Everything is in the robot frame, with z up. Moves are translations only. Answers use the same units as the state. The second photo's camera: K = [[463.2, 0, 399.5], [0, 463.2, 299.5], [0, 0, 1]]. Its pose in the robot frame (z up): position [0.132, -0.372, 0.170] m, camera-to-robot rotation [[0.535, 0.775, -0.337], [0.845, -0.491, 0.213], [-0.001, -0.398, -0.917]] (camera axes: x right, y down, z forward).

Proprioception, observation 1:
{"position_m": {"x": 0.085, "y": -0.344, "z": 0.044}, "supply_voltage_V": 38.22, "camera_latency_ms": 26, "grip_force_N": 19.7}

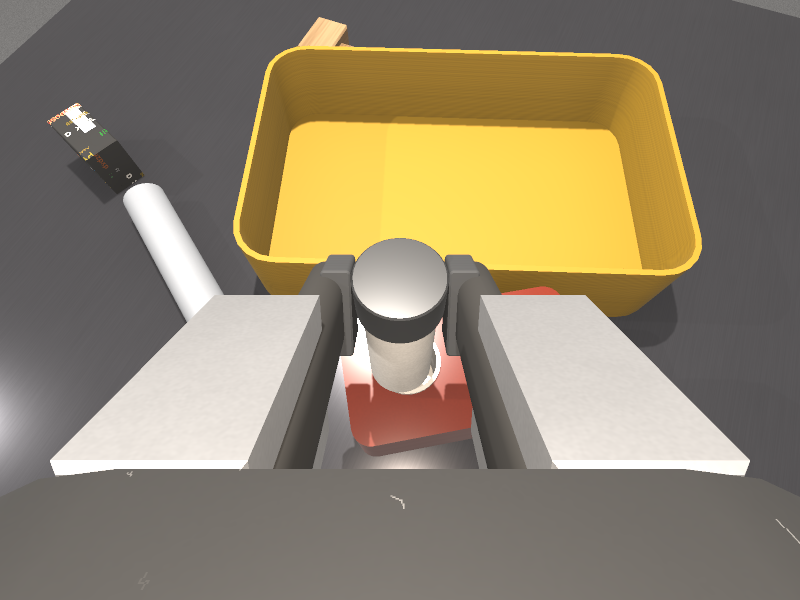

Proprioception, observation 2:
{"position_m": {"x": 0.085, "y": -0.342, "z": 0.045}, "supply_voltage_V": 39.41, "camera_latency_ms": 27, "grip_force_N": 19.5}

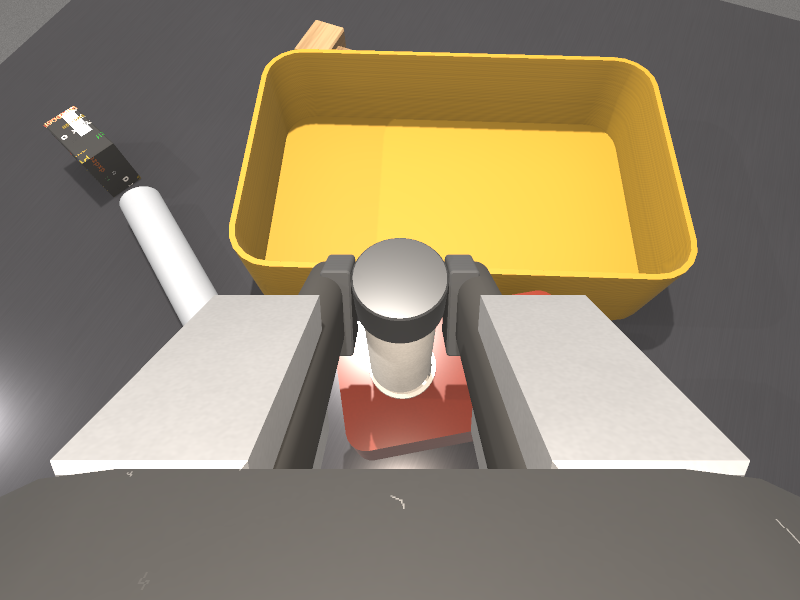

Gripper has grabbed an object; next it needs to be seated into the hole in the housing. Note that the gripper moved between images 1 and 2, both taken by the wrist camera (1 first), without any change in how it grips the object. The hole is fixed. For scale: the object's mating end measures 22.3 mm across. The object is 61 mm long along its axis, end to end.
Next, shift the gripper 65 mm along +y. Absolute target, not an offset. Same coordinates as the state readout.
{"x": 0.085, "y": -0.277, "z": 0.045}
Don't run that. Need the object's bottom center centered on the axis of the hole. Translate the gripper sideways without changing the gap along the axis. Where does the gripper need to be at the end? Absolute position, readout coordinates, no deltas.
{"x": 0.085, "y": -0.341, "z": 0.045}
